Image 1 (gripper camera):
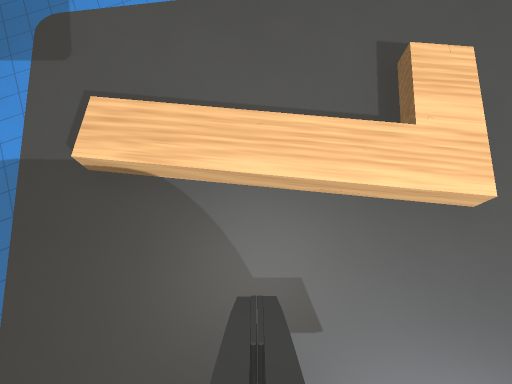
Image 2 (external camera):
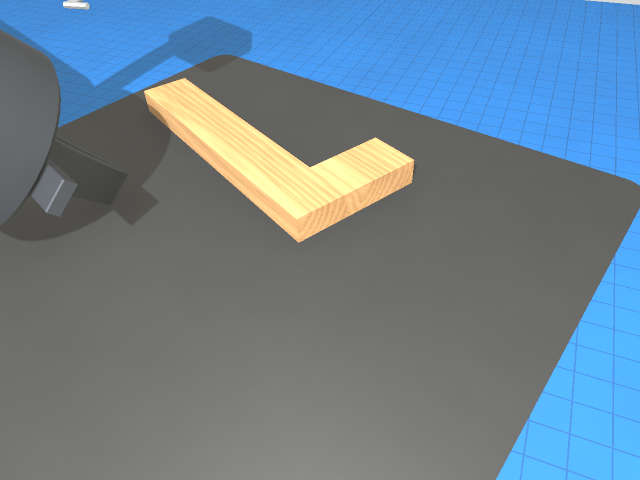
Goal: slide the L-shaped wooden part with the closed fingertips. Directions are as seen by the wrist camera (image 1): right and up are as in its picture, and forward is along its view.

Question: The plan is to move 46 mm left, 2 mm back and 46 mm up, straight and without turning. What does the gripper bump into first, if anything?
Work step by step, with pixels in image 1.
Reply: Path of the gripper's tip: (256, 314) to (119, 178)
Height above the table: 8 mm to 26 mm
Nothing is in the way.
Answer: Nothing

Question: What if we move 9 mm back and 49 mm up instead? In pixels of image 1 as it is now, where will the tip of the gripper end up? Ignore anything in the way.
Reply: (257, 168)
